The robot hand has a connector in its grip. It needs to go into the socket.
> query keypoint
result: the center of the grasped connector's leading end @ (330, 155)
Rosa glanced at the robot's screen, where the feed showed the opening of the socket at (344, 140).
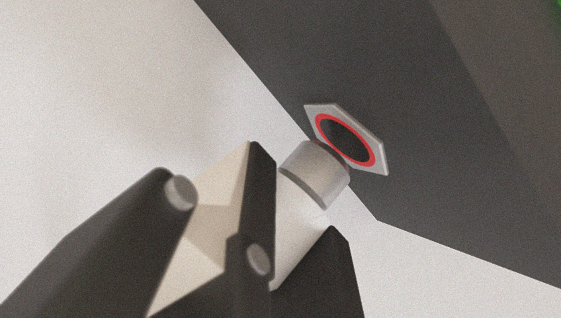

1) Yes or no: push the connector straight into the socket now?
Yes. It's lined up and straight, so push it straight in.
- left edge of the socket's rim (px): (320, 120)
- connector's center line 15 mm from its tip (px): (292, 199)
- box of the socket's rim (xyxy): [319, 118, 369, 162]
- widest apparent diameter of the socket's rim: 63 px
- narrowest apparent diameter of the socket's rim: 23 px
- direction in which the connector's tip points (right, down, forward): [0.65, -0.72, 0.24]
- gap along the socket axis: 0.0055 m
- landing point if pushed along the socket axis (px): (343, 140)
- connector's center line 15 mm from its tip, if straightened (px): (292, 199)
